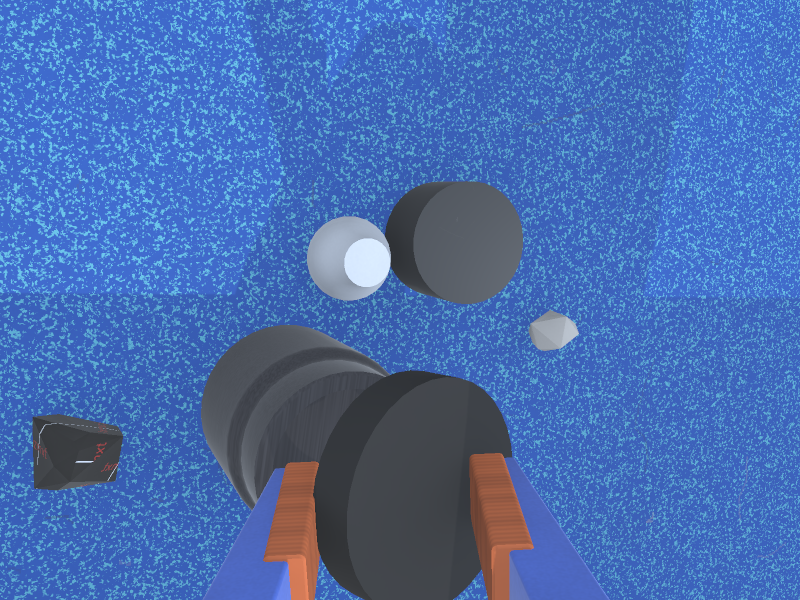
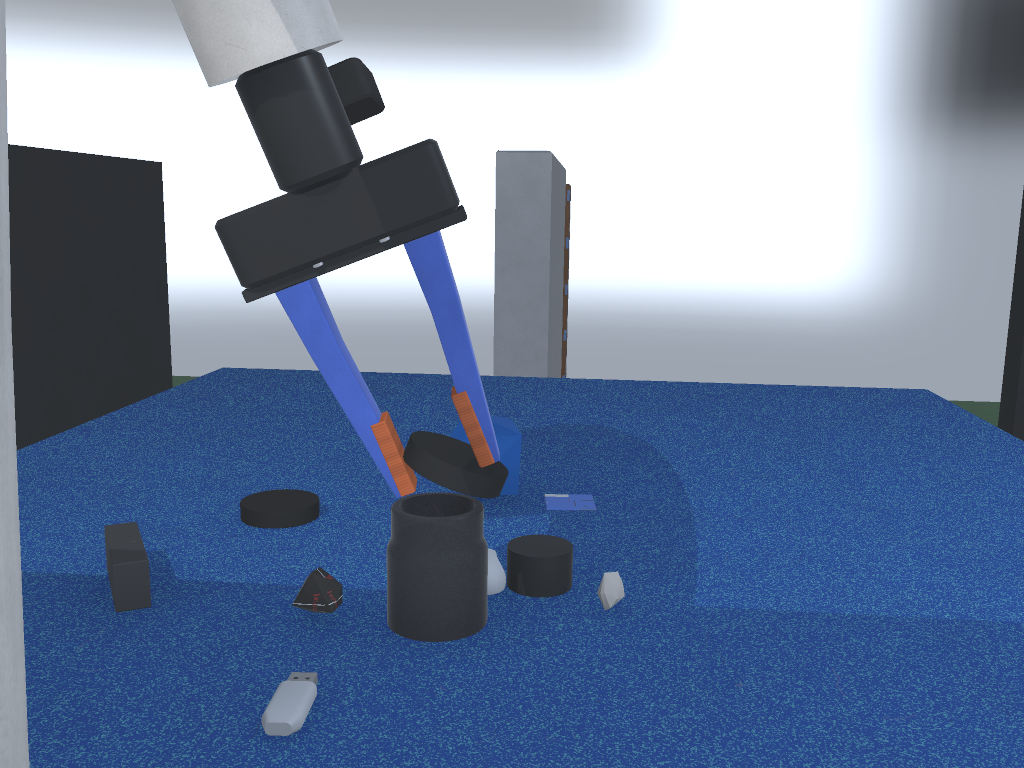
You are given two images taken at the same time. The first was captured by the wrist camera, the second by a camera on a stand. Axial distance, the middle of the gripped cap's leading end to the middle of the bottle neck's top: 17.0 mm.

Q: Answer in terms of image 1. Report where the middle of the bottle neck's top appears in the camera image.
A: (349, 465)

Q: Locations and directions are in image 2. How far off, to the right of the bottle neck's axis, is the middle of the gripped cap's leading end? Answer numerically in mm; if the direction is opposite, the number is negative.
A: 7

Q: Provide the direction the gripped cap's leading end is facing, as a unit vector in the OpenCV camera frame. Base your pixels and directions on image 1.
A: [-0.69, -0.08, 0.72]

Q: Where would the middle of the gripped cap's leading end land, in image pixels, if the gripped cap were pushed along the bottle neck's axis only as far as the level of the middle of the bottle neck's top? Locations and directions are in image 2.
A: (451, 505)

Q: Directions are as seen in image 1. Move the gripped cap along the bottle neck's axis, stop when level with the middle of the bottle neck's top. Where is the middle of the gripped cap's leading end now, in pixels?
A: (376, 462)

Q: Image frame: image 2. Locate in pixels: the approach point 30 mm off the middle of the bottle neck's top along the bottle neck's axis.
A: (437, 449)

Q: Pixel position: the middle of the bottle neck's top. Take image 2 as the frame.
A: (437, 505)

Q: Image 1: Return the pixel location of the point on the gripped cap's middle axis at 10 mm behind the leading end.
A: (431, 493)

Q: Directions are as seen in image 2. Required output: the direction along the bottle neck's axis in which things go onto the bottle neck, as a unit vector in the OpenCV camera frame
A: [-0.02, 0.98, 0.18]

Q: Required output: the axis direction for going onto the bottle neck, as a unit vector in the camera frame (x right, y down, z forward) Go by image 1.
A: [-0.38, -0.12, 0.92]

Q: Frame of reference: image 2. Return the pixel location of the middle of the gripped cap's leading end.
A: (451, 474)

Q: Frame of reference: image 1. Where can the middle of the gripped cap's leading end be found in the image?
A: (401, 483)

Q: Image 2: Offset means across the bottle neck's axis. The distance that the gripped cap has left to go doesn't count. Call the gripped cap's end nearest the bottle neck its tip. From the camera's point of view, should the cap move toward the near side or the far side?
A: Toward the far side.

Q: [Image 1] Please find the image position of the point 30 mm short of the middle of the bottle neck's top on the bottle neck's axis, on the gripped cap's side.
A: (393, 506)
